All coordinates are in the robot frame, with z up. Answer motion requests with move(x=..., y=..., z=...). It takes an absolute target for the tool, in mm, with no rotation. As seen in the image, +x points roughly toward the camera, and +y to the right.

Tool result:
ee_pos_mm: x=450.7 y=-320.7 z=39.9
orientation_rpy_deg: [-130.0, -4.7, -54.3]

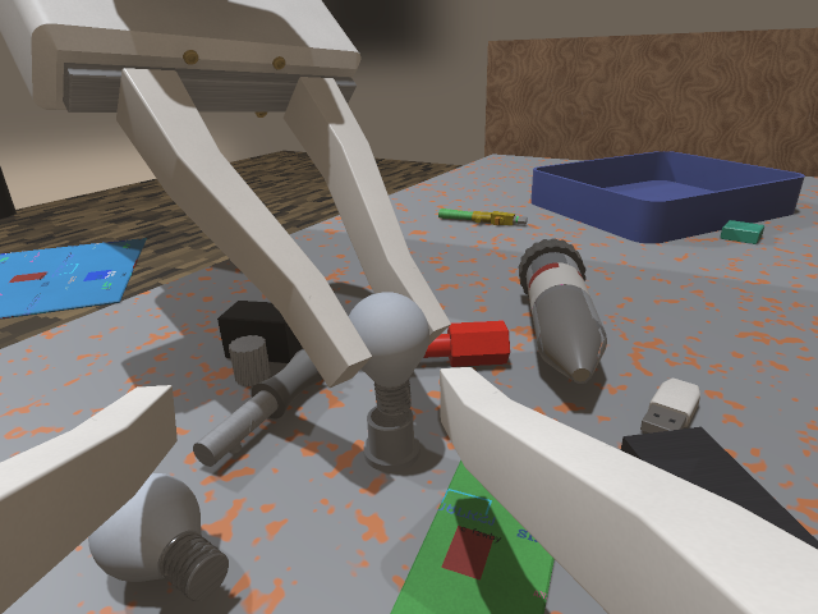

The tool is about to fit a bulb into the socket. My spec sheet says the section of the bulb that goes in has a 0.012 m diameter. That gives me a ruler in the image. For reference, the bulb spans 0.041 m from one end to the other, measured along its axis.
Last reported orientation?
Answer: [-130.0, -4.7, -54.3]
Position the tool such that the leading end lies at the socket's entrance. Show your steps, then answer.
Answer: Now at x=450.7 y=-320.7 z=39.9
Move by x=1.9 y=-1.8 z=-2.2
x: 450.7 + 1.9 = 452.6
y: -320.7 - 1.8 = -322.5
z: 39.9 - 2.2 = 37.7
Answer: move(x=452.6, y=-322.5, z=37.7)
